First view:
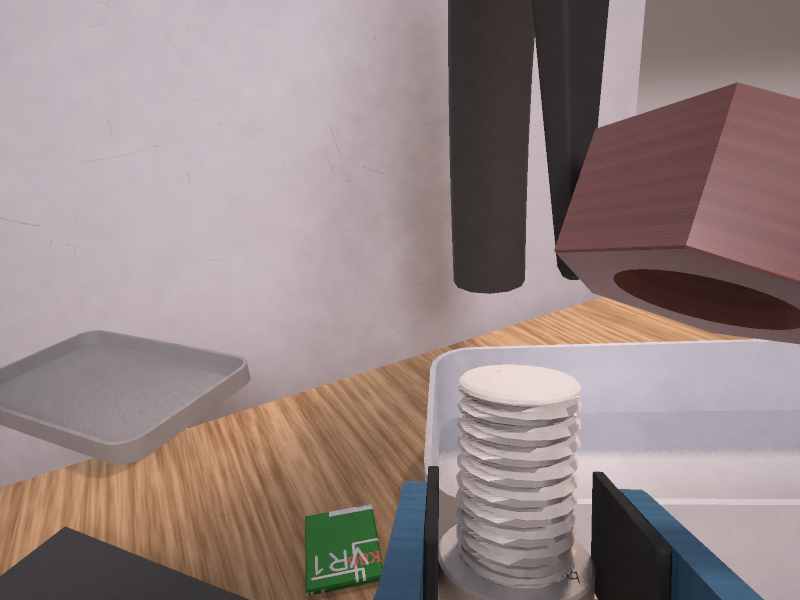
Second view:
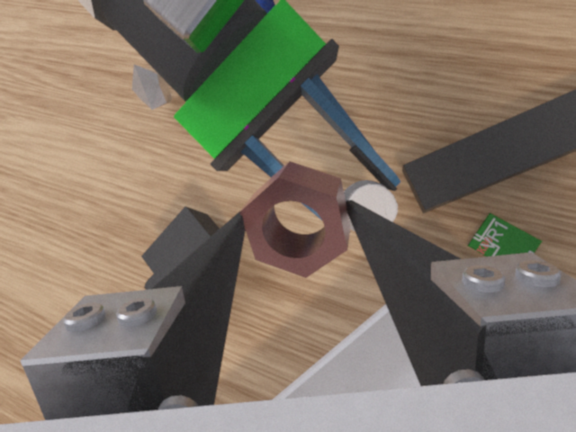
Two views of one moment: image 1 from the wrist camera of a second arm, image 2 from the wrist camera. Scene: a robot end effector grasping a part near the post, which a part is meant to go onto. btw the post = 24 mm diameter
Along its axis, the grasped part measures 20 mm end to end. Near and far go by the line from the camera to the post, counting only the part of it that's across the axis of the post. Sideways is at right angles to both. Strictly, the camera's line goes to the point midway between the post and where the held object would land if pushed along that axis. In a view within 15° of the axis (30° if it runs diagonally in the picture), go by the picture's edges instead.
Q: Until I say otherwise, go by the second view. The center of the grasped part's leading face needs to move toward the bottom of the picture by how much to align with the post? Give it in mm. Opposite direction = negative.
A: 0
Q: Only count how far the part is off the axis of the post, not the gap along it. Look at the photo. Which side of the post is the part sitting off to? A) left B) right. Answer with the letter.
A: A
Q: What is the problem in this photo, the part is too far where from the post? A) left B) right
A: A
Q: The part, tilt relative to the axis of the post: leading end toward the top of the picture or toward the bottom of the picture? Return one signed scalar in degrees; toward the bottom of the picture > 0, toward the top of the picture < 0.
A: -23
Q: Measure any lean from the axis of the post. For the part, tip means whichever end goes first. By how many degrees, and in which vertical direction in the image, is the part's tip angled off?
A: 23° up
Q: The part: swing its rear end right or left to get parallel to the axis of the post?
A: right
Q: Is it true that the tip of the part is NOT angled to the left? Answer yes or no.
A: yes
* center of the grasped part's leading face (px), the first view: (702, 300)
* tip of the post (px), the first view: (518, 378)
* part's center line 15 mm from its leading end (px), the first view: (731, 205)
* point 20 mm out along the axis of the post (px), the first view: (521, 276)
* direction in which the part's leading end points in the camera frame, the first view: [-0.34, 0.94, -0.08]
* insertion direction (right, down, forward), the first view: [0.01, 0.99, 0.13]
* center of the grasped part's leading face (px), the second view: (302, 208)
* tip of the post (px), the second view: (372, 208)
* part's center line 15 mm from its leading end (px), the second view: (295, 224)
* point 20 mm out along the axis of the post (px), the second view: (376, 210)
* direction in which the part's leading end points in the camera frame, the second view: [0.21, -0.43, 0.88]
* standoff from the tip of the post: 18 mm
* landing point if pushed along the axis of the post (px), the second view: (306, 207)
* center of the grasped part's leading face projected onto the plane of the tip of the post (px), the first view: (693, 422)
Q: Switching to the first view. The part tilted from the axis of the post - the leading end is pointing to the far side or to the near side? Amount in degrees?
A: near side, 19°
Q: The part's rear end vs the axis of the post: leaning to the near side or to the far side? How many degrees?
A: far side, 19°
